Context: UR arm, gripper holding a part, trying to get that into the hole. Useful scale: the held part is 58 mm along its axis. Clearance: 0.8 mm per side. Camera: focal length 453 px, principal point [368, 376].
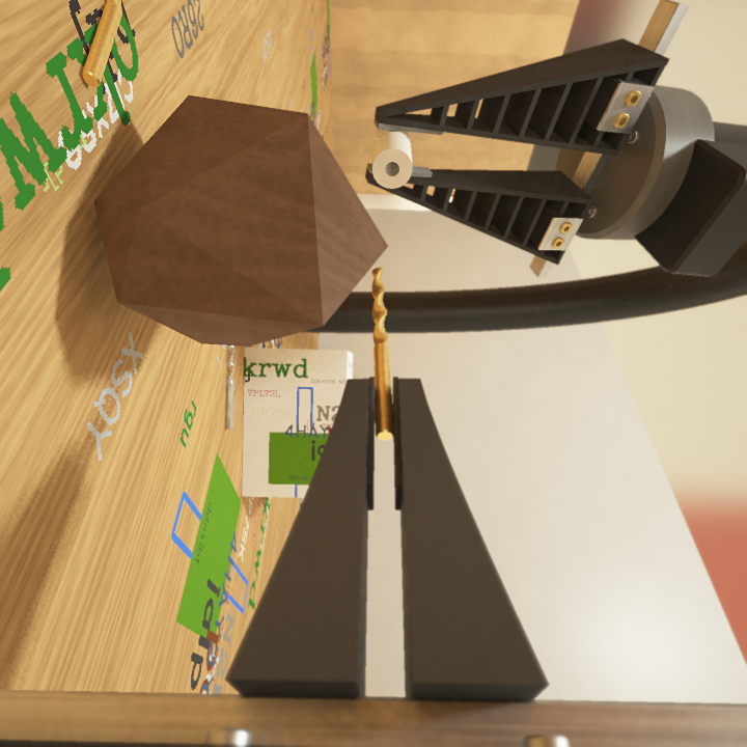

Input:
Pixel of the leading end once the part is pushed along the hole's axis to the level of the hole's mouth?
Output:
[378, 173]
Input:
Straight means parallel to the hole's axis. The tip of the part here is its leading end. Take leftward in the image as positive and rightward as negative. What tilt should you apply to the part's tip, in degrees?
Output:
-2°
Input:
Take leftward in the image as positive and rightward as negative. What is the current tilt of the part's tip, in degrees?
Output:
2°
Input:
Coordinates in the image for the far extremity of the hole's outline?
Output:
[392, 176]
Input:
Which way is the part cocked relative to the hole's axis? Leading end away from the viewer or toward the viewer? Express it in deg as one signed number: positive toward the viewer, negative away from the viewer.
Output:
0
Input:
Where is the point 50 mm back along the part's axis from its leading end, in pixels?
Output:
[383, 405]
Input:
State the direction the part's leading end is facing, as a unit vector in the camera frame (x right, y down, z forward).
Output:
[-0.01, -0.76, 0.65]
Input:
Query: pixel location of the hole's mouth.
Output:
[392, 169]
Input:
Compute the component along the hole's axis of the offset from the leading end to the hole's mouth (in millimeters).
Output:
61.3 mm
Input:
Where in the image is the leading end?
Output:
[378, 270]
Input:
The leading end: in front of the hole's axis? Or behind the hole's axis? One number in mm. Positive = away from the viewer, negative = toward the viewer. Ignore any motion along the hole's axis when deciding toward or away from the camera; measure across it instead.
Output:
1.3
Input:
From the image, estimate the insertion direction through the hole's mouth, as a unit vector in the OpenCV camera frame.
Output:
[0.02, -0.76, 0.65]
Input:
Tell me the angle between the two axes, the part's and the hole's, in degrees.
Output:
2 degrees
